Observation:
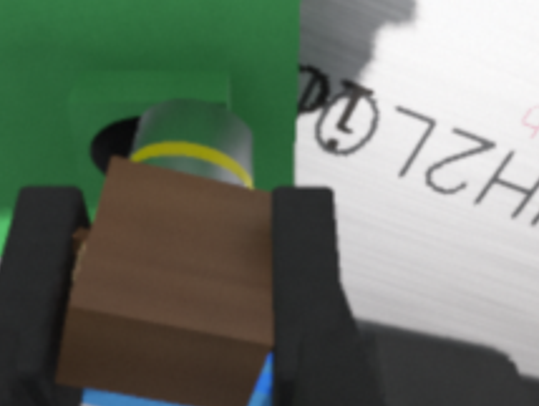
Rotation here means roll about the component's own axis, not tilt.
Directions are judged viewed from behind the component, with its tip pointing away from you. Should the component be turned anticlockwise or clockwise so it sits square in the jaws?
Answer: Anticlockwise
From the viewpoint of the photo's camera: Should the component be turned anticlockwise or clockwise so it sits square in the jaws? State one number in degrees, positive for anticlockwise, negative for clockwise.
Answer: 16
